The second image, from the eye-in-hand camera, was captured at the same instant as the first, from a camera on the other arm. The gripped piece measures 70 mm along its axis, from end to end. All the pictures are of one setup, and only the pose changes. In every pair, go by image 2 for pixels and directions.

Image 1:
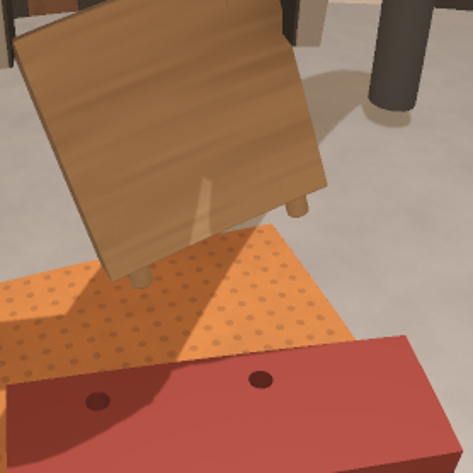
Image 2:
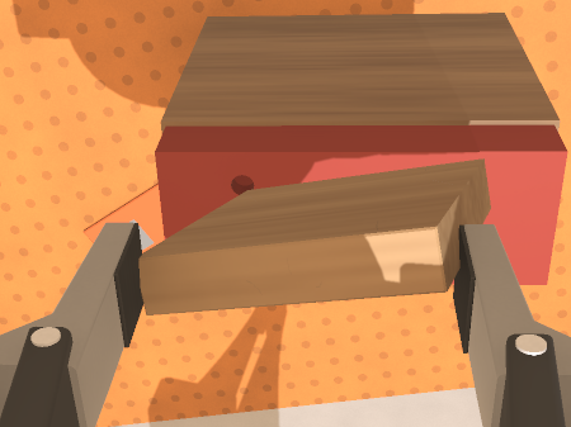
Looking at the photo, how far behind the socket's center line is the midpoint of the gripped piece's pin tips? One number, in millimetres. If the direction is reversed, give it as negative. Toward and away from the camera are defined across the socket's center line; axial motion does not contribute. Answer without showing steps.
-15.9
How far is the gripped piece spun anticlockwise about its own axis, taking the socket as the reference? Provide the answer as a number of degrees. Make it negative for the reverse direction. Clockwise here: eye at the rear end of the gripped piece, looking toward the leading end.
13
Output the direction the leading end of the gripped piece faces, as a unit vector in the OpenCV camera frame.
[0.35, -0.30, 0.89]
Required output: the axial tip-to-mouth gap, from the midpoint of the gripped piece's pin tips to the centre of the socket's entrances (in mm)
35.3

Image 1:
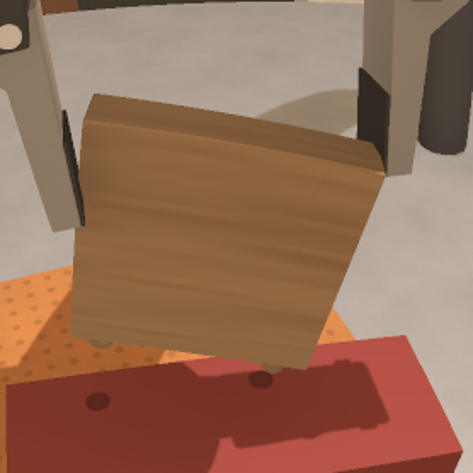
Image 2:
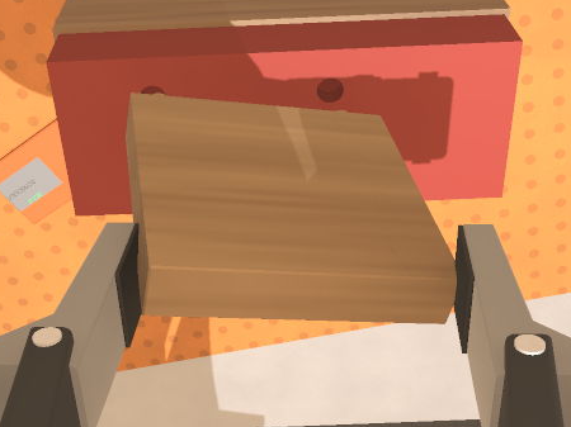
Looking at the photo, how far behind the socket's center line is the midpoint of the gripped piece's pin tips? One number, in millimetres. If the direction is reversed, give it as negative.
-1.2
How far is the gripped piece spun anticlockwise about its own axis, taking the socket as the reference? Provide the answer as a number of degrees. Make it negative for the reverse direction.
-13
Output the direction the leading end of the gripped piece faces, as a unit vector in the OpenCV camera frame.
[-0.17, -0.64, 0.75]
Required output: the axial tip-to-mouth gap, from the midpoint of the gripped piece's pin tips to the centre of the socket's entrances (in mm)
12.6

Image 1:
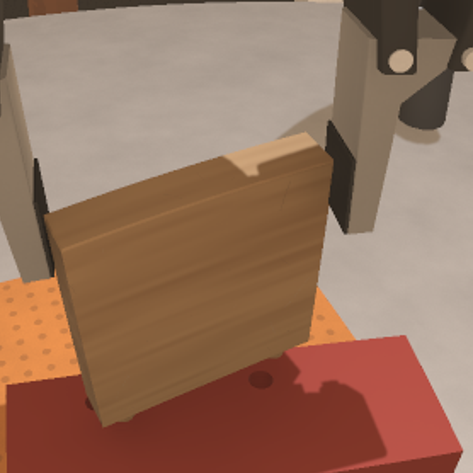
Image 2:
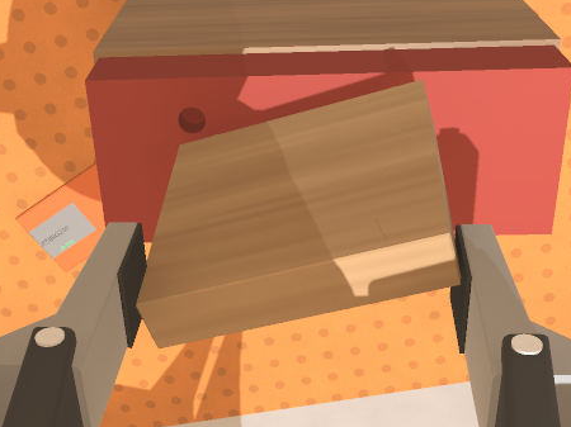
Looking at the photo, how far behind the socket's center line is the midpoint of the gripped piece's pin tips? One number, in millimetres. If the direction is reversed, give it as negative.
0.0
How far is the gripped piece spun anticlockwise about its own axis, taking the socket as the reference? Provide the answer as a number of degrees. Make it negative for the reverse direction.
16
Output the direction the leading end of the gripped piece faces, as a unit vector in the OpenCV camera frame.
[0.06, -0.60, 0.80]
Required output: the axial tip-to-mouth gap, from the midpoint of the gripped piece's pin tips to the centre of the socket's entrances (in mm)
2.3
